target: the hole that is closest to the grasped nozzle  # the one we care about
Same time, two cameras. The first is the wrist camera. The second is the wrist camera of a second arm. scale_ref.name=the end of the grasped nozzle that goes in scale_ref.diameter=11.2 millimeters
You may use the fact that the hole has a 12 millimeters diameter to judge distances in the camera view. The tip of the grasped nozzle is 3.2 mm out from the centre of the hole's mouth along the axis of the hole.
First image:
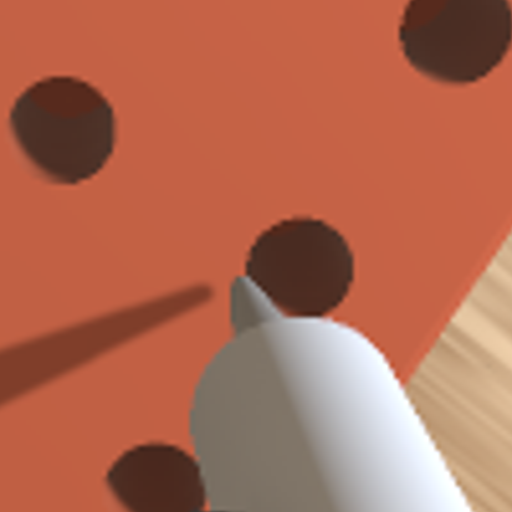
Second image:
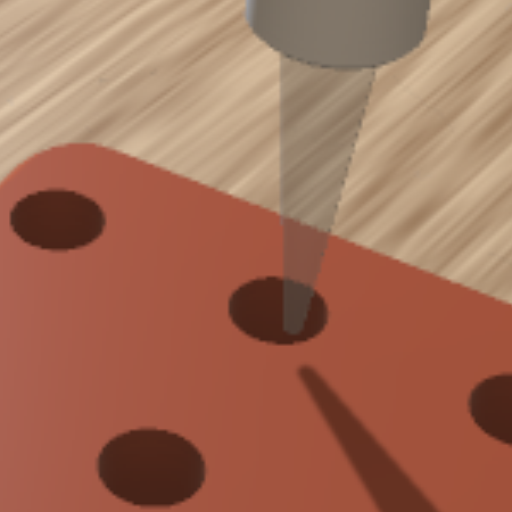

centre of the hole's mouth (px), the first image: (299, 270)
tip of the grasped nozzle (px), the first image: (241, 285)
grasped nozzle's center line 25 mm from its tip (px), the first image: (270, 357)
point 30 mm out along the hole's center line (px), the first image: (326, 347)
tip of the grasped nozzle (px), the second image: (292, 328)
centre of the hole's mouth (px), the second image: (278, 310)
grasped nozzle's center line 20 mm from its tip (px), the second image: (311, 189)
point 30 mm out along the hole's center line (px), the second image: (300, 109)
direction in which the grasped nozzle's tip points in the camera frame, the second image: [-0.03, 0.84, 0.55]
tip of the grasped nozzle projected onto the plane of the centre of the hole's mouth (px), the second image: (290, 348)
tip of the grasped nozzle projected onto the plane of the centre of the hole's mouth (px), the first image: (239, 278)

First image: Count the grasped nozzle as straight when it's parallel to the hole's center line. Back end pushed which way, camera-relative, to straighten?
Toward the camera.

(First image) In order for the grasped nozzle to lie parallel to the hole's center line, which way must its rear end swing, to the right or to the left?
left

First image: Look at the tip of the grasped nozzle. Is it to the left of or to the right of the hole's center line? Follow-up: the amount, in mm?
6.6 mm left

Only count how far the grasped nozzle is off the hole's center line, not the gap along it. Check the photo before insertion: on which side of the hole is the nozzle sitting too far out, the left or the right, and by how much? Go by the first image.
The left, 6.6 mm
